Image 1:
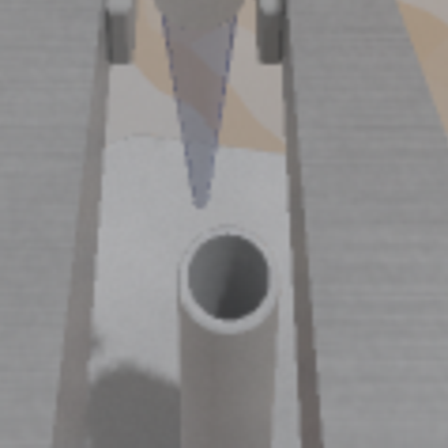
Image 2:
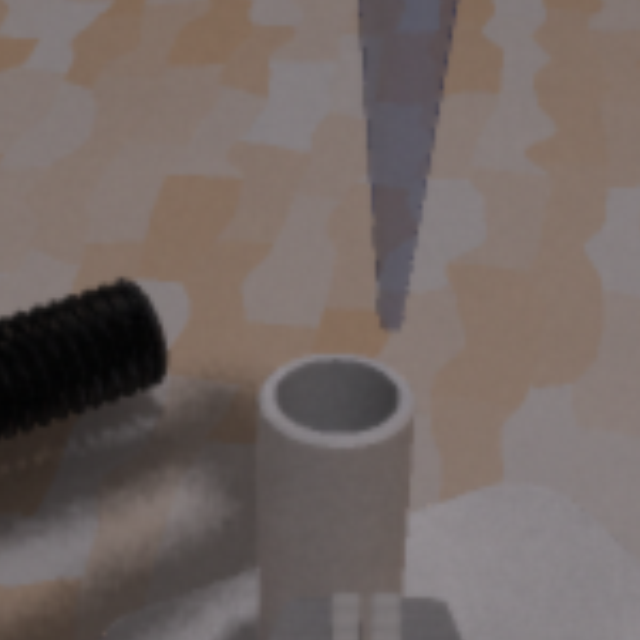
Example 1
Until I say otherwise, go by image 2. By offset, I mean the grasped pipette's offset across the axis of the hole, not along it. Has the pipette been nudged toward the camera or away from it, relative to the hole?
Away from it
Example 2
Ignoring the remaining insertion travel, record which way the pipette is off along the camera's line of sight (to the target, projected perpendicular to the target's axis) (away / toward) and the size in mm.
Away, 8.8 mm
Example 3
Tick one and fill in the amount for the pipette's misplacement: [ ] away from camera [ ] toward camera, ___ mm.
Away from camera, 8.8 mm
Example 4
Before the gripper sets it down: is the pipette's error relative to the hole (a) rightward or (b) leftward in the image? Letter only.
a
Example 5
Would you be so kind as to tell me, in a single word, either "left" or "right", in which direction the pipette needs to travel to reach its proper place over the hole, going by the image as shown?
left
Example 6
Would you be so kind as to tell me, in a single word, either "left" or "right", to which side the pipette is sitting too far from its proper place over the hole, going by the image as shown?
right
